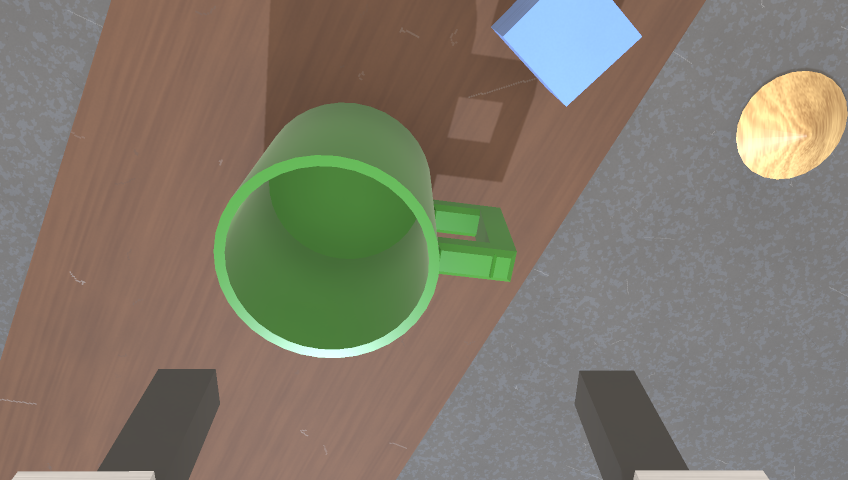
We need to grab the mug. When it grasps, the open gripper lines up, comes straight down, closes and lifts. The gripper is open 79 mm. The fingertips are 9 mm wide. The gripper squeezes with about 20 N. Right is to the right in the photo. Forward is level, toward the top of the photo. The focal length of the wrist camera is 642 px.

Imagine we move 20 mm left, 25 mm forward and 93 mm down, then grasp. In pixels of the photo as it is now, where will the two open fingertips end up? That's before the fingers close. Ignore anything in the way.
[222, 155] and [457, 158]

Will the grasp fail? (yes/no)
yes
